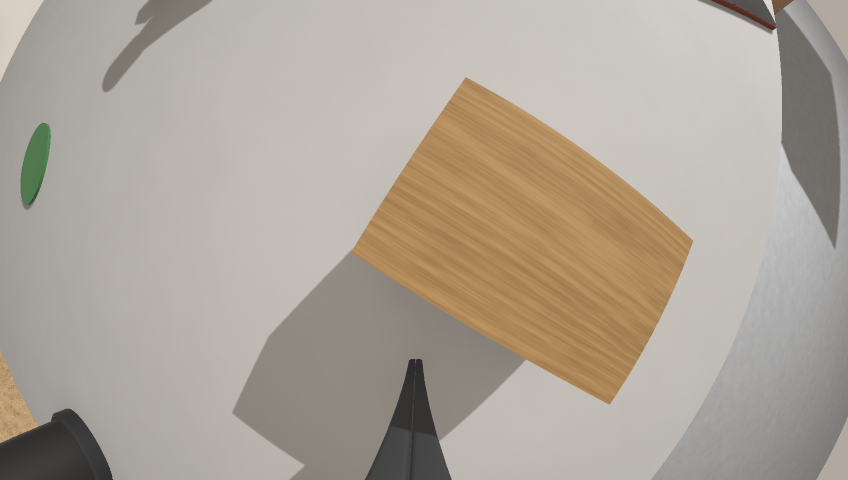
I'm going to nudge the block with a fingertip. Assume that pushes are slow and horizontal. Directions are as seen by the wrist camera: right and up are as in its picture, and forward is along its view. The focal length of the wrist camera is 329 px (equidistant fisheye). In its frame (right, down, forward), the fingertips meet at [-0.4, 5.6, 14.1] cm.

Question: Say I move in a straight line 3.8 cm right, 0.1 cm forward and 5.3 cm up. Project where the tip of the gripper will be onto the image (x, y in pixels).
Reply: [502, 246]

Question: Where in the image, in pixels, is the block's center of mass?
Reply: [517, 249]

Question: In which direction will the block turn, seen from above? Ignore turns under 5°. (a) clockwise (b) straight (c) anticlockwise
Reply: b
